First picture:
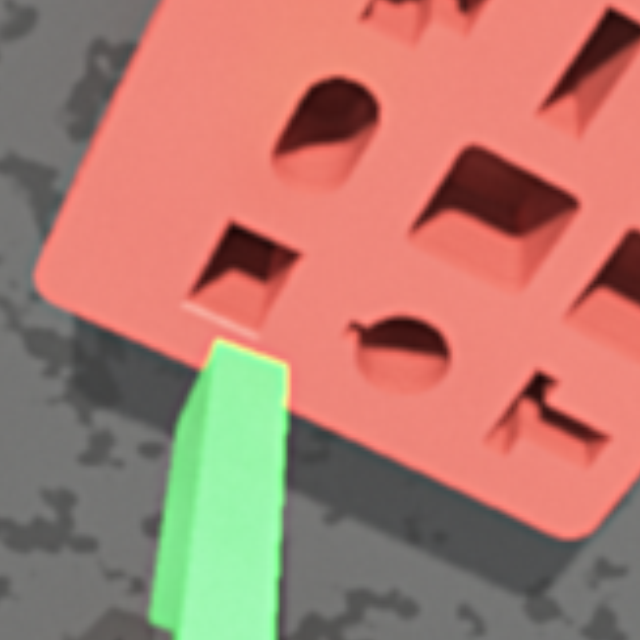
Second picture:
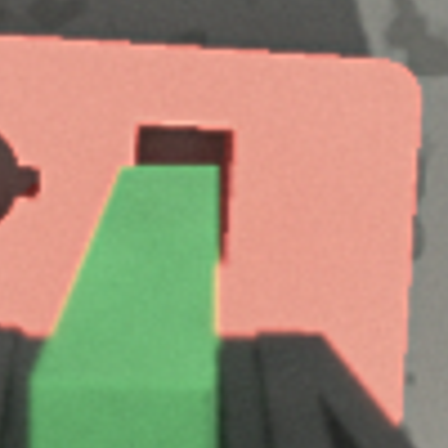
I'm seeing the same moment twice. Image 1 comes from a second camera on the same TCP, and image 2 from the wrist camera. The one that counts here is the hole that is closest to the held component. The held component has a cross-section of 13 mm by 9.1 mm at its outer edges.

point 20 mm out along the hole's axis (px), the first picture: [224, 361]
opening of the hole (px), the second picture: [180, 192]
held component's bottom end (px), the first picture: [232, 394]
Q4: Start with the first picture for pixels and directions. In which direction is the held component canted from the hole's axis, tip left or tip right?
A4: left
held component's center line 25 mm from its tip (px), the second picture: [159, 290]
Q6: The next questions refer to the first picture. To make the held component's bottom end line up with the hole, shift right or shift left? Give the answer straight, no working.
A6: left
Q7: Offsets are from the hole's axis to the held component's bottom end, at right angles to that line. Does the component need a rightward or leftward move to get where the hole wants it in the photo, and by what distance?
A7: Leftward, 2 mm
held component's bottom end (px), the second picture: [169, 233]
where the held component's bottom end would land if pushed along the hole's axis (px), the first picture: [258, 273]
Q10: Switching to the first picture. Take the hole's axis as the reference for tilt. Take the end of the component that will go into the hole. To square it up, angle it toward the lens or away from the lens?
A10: Toward the lens
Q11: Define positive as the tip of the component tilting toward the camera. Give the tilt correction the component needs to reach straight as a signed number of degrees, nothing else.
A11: 5
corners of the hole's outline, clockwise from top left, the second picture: [136, 122], [234, 128], [225, 262], [127, 255]
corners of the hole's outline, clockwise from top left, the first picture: [229, 221], [303, 255], [255, 336], [184, 303]
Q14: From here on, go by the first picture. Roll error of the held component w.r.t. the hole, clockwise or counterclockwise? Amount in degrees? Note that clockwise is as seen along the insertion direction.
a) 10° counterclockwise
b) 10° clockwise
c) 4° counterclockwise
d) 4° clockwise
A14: c
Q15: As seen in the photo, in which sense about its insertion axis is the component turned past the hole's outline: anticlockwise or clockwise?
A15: anticlockwise
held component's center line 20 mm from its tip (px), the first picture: [222, 486]
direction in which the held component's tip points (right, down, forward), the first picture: [0.04, -0.68, 0.73]
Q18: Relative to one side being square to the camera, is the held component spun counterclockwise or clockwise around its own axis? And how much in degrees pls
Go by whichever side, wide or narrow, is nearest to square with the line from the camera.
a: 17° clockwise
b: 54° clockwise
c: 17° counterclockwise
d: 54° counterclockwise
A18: a
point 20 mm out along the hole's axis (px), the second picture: [183, 206]
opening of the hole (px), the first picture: [243, 279]
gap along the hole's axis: 29 mm
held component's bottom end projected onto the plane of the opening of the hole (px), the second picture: [167, 209]
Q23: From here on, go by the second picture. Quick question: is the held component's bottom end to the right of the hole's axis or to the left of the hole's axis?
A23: left
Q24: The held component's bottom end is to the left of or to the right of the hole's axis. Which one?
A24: left
